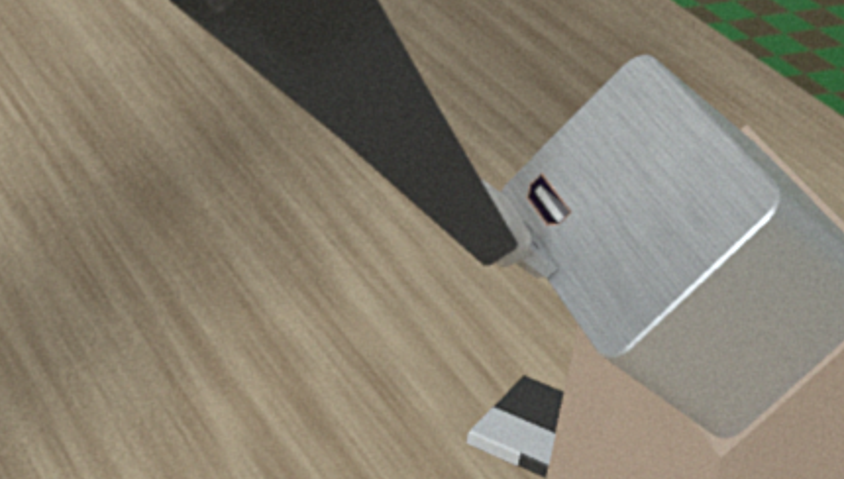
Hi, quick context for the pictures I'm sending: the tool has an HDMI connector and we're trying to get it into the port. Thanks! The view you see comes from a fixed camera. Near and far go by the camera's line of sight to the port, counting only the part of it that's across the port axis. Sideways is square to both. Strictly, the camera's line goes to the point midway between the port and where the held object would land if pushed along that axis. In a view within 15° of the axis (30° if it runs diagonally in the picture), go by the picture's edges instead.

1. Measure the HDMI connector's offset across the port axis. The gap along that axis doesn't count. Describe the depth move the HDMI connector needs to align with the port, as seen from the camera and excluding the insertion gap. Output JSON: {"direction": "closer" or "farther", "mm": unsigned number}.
{"direction": "farther", "mm": 8.7}

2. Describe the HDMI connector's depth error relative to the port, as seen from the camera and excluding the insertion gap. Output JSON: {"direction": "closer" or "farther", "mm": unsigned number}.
{"direction": "closer", "mm": 8.7}

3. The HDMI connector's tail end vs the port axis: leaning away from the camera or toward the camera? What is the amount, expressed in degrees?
0°

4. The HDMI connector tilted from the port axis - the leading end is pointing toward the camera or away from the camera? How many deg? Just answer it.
0°

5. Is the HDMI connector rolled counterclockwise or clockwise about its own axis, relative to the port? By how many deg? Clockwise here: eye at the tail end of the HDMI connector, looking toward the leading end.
Clockwise, 2°
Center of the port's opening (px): [546, 201]
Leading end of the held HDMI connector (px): [536, 255]
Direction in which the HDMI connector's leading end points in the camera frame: [0.76, 0.49, 0.44]
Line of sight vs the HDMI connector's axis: 51°
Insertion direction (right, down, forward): [0.76, 0.49, 0.44]
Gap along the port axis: 1.0 mm
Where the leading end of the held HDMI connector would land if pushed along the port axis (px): [539, 258]
